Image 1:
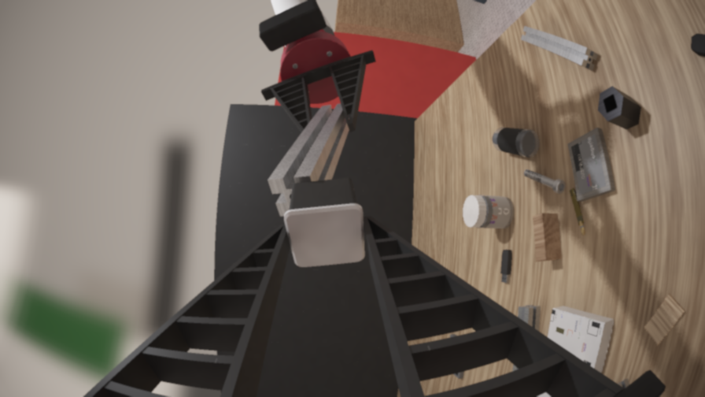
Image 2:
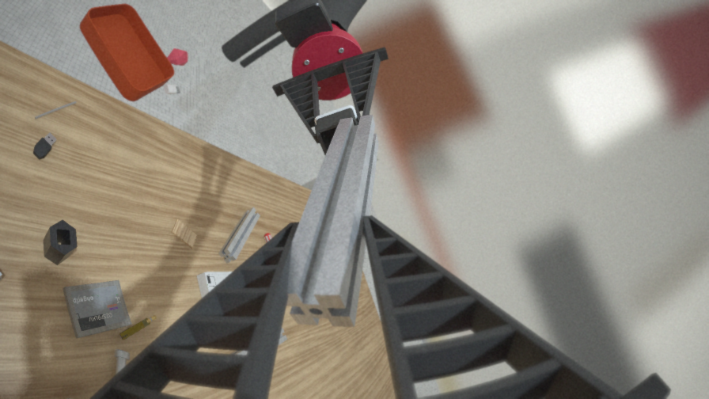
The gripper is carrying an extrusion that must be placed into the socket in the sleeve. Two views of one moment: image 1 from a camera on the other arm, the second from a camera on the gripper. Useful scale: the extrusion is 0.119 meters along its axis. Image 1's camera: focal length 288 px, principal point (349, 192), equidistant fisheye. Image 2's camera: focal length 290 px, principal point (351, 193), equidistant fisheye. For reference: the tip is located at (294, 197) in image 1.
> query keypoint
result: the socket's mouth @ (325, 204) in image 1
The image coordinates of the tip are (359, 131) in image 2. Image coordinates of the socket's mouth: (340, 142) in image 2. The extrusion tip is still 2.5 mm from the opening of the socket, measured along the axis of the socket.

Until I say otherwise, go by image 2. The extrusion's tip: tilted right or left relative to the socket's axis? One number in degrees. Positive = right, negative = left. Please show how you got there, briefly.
Tip at (359, 131)
50 mm back along its center line: (348, 178)
If it were straight, that would be at (369, 173)
The difference has a component of 22.3 px left
At about 2.14 px/mm, that's 22.3 / 2.14 = 10.4 mm
Its rear end leans asin(10.4 / 50) = 12° that way, so its tip points right
=> +12
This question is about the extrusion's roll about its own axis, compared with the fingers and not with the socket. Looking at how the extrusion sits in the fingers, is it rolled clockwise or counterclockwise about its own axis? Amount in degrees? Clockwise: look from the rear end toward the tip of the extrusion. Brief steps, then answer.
Across its tip, its midline runs from (344, 133) to (375, 129)
Square in the fingers, that would run from (343, 131) to (376, 131)
So it's rolled about 9° counterclockwise
=> counterclockwise, 9°
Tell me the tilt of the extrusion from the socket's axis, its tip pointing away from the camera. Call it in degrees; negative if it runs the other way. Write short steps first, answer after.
Tip at (359, 131)
50 mm back along its center line: (348, 178)
If it were straight, that would be at (369, 173)
The difference has a component of 3.4 px away from the camera
At about 1.82 px/mm, that's 3.4 / 1.82 = 1.9 mm
Its rear end leans asin(1.9 / 50) = 2° that way, so its tip points towards the camera
=> -2
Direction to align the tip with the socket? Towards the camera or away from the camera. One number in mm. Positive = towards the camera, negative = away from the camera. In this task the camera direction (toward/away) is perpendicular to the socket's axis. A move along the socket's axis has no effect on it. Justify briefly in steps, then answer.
Image 2: tip at (359, 131), socket at (340, 142)
Image 1: tip at (294, 197), socket at (325, 204)
Let g be the gap along the axis, d the offset away from image 2's camera, and s the offset to the right in image 2
s ≈ 12.6 mm
In image 2 it looks -5.7 mm out along the axis: 0.42 g + 0.9 d - 0.07 s = -5.7
In image 1 it looks 3.9 mm out along the axis: 0.56 g - 0.8 d - 0.2 s = 3.9
Solving: g = 2.3 mm, d = -6.4 mm
=> -6.4
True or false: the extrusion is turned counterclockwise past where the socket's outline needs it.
False
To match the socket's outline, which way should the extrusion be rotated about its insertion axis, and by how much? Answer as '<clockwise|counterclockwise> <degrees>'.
counterclockwise 6
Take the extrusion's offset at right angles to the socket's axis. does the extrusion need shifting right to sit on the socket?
no
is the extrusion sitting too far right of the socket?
yes
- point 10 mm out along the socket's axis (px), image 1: (324, 193)
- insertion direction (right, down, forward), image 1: [0.09, 0.53, -0.85]
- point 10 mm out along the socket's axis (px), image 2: (341, 149)
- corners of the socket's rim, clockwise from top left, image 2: (319, 133), (351, 122), (361, 150), (331, 160)
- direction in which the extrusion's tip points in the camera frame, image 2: [0.13, -0.62, 0.77]
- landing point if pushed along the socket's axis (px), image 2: (359, 130)
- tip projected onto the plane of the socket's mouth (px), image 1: (293, 200)
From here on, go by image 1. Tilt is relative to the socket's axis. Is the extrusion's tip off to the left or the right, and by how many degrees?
The left, 12°
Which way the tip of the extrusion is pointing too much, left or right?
It points too much to the left.
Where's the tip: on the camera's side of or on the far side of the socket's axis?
camera's side
